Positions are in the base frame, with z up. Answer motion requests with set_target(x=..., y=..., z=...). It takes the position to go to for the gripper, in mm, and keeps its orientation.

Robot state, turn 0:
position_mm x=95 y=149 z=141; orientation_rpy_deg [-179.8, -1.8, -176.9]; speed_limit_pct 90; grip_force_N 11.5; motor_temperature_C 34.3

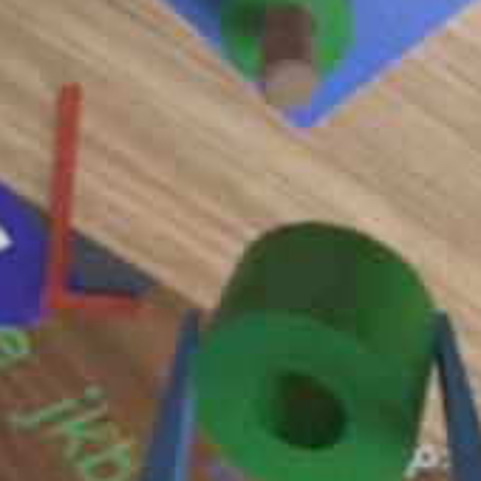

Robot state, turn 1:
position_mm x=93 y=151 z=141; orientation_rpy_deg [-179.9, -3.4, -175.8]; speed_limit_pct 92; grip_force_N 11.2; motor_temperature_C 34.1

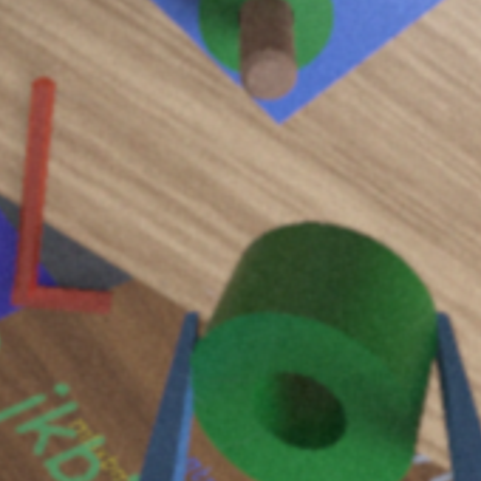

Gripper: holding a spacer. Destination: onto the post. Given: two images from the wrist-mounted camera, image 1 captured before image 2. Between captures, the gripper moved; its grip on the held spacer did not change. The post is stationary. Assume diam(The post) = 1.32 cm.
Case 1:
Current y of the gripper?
151 mm

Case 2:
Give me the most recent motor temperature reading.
34.1 C
